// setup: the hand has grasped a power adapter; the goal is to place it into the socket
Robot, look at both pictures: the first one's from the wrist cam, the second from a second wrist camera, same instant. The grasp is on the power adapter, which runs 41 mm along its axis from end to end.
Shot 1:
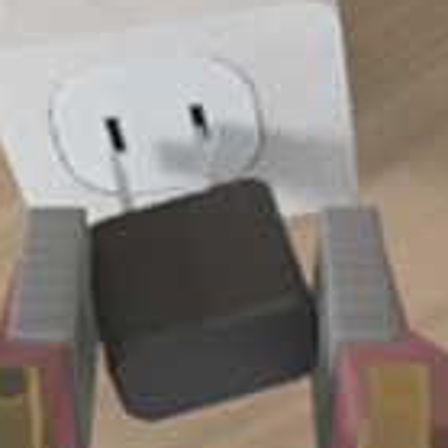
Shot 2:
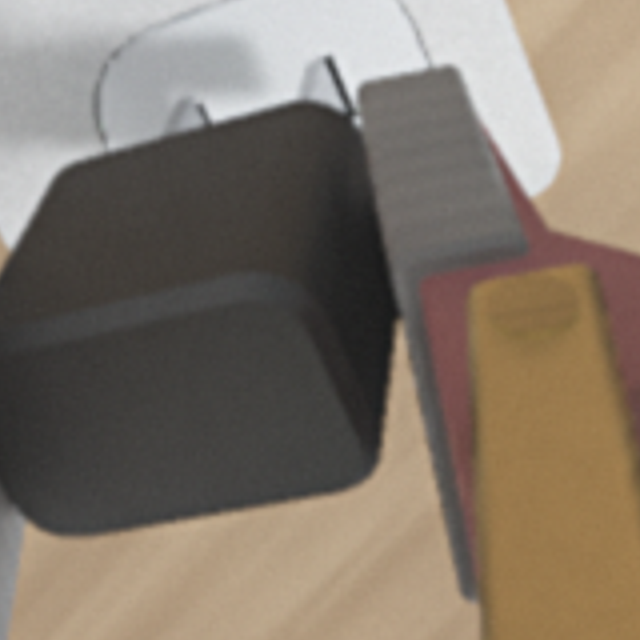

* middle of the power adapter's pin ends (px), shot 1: (158, 153)
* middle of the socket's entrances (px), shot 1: (157, 129)
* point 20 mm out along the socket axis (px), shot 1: (153, 222)
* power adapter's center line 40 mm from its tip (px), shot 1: (218, 361)
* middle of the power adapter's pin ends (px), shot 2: (263, 107)
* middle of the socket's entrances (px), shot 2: (269, 113)
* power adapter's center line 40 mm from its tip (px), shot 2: (157, 414)
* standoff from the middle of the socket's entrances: 3 mm
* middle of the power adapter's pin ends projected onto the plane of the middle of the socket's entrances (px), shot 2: (261, 92)
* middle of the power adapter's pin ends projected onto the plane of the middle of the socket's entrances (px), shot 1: (159, 141)

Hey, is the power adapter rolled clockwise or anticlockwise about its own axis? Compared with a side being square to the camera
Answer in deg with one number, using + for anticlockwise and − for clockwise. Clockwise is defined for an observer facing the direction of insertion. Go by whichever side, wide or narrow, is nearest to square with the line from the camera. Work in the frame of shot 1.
+0.6

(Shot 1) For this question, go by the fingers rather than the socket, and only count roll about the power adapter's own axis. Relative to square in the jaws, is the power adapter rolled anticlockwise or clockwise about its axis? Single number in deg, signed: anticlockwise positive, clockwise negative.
+10.9

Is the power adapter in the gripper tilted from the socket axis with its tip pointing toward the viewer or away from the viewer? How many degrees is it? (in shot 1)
toward, 0.2 deg

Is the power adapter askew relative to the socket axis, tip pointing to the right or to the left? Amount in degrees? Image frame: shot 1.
left, 12.2 deg

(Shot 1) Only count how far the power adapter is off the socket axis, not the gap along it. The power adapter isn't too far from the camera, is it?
Yes, it is.
